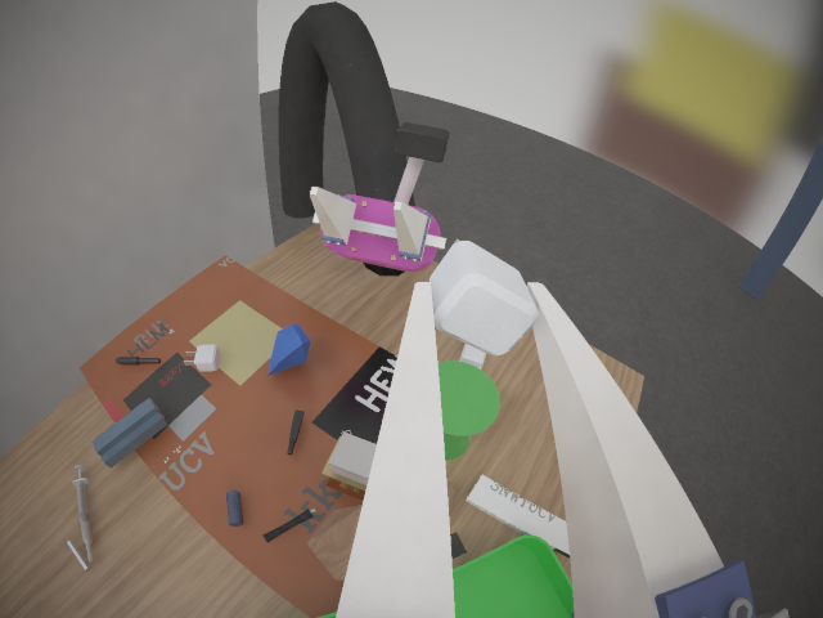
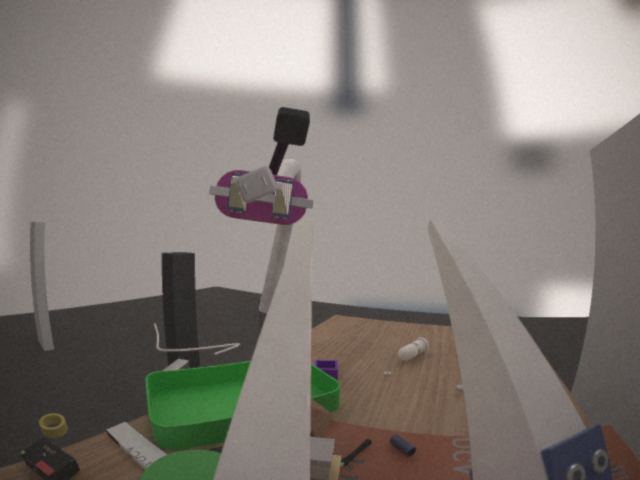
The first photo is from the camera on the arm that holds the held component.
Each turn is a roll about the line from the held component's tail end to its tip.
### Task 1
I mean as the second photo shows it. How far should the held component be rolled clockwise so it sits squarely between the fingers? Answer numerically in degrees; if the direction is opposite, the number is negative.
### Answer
30.7
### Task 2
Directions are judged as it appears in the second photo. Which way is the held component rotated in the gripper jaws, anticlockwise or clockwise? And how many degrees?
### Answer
30.7 deg anticlockwise
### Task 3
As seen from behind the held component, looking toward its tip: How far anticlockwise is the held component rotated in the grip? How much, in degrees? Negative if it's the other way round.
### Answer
-30.7
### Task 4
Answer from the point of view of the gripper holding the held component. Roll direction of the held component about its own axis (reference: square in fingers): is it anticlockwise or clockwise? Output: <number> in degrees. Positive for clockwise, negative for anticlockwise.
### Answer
30.7
